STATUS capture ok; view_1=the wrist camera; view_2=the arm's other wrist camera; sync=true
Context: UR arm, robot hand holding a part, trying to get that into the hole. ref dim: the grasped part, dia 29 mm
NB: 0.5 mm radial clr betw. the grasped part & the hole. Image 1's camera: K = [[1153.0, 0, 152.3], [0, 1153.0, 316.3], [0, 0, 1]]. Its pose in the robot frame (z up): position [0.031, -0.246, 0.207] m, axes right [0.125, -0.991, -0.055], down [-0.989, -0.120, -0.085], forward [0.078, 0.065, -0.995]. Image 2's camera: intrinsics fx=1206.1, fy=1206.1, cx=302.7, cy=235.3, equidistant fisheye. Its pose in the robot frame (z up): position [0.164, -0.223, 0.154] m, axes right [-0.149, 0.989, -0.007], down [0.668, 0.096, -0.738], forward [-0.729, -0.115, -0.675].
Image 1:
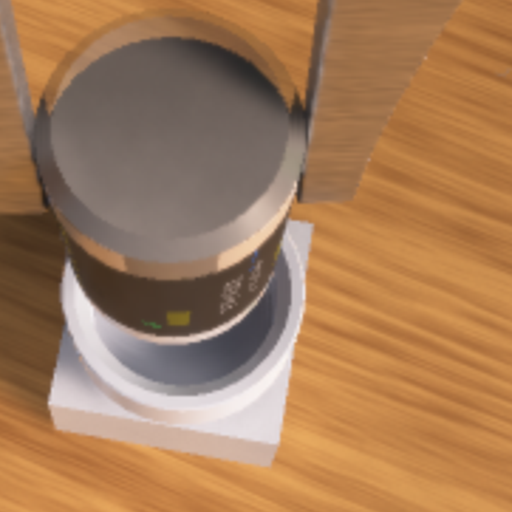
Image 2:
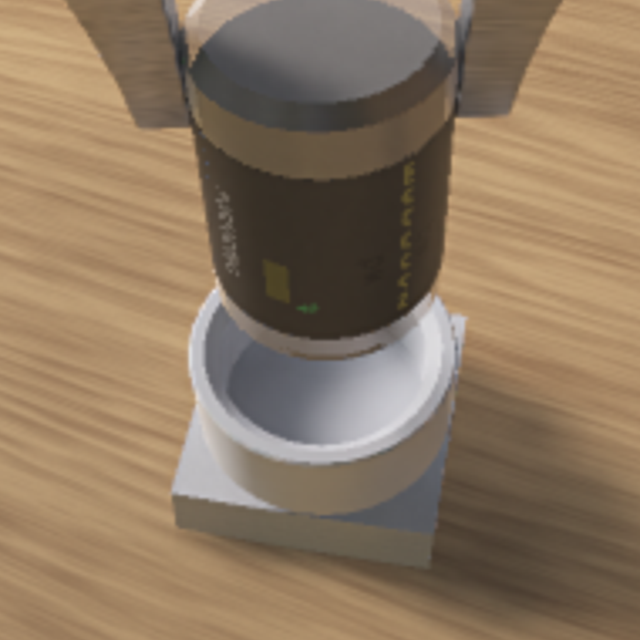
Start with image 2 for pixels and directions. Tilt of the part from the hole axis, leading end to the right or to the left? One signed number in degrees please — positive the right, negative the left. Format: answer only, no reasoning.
0
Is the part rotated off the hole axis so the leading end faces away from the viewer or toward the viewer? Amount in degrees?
0°
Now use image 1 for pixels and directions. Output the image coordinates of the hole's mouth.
[182, 289]
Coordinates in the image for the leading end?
[173, 247]
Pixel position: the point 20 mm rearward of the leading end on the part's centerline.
[171, 199]
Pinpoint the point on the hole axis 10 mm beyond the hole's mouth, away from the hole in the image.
[182, 271]
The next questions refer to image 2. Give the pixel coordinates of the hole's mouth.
[322, 346]
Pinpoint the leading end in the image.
[328, 275]
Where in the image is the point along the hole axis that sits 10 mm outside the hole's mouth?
[320, 305]
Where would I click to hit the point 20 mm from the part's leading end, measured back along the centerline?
[325, 171]
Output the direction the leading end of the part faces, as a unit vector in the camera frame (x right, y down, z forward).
[0.04, 0.63, 0.78]
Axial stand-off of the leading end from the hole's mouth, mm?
18.4 mm
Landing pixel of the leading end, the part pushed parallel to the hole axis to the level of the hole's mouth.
[331, 353]
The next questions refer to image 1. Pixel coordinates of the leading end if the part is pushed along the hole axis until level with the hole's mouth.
[174, 281]
